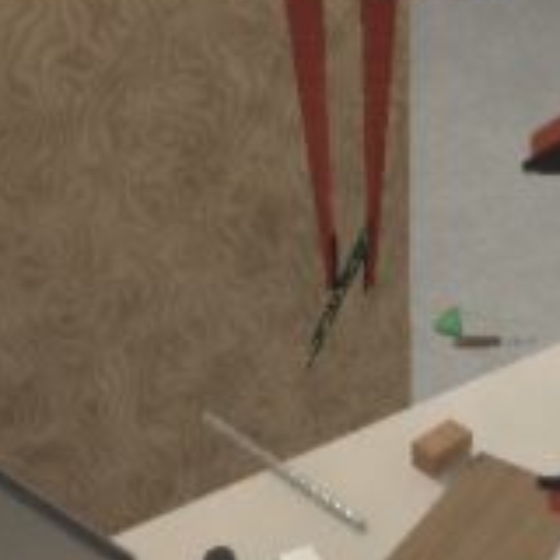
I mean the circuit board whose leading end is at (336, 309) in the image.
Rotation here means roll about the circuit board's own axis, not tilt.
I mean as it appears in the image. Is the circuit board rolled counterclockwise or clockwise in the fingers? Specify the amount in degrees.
Clockwise, 25°
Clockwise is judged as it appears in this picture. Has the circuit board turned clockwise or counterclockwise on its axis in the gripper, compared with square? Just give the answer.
Clockwise
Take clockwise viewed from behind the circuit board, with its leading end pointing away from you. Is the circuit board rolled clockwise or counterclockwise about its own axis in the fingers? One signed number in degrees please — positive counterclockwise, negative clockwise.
25
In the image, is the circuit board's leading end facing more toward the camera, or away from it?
Toward
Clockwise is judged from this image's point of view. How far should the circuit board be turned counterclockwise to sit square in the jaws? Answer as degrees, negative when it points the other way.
25
